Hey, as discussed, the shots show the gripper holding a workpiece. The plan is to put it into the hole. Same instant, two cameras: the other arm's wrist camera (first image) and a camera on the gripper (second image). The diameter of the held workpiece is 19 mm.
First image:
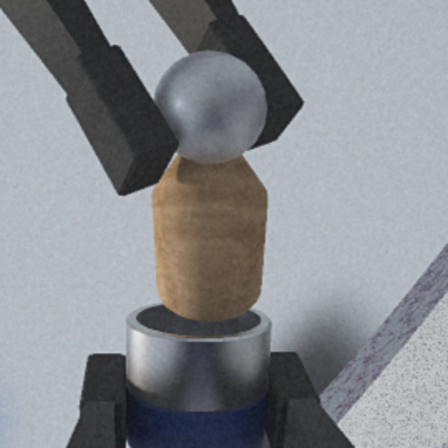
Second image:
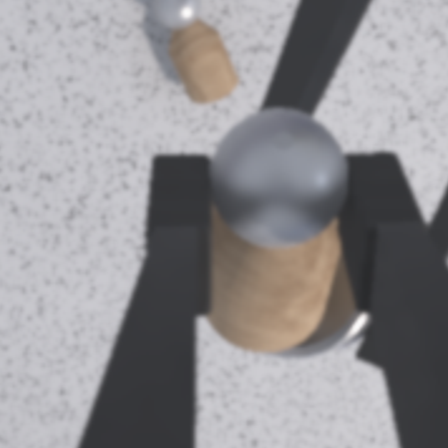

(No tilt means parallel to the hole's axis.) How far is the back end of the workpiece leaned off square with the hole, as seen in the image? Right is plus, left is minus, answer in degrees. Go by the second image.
15.3°
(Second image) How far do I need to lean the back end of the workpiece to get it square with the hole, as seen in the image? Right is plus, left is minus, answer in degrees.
-15.3°
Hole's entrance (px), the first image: (198, 317)
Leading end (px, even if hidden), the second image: (262, 296)
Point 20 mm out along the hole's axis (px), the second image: (265, 273)
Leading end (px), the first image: (209, 286)
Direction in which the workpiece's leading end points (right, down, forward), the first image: [0.06, 0.76, 0.65]
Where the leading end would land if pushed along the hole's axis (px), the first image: (208, 311)
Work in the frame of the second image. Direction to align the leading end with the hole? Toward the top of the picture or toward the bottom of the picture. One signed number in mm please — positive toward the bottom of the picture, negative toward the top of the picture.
-2.9
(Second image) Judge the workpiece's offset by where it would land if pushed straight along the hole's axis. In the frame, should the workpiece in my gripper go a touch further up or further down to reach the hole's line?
up
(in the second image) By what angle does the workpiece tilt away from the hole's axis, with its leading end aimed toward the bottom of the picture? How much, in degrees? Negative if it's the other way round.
+23.2
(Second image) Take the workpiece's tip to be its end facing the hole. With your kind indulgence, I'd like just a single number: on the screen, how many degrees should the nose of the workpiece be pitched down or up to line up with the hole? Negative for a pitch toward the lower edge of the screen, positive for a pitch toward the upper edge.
+23.2°
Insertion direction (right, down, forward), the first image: [0.00, 0.98, 0.22]
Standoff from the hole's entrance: 4.5 mm
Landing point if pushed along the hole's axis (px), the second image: (269, 296)
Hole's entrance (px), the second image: (293, 277)
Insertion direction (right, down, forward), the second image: [0.32, 0.24, 0.92]
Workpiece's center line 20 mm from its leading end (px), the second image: (271, 236)
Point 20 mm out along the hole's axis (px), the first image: (200, 203)
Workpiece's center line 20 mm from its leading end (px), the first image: (209, 193)
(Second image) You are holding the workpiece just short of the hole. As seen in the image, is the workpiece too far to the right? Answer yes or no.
No
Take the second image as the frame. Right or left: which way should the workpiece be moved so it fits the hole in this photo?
right
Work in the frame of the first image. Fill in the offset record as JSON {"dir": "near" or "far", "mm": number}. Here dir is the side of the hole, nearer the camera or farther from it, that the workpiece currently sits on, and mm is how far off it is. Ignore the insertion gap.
{"dir": "far", "mm": 4.6}
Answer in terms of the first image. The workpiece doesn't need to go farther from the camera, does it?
No, it doesn't.
